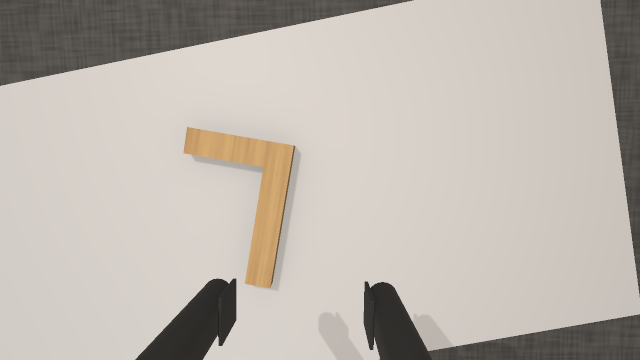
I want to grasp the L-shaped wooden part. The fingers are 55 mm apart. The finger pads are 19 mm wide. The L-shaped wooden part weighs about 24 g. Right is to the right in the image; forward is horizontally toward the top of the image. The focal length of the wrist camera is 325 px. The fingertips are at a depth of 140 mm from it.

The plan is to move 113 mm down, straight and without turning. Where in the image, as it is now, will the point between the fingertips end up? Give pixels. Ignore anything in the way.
(311, 236)

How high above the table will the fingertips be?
4 mm

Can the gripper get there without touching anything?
No

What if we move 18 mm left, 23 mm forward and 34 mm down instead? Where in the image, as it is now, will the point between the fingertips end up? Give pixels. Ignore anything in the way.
(270, 229)

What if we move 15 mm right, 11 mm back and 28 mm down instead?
(334, 297)

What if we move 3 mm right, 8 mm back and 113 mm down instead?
(315, 247)

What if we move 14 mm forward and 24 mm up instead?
(294, 293)
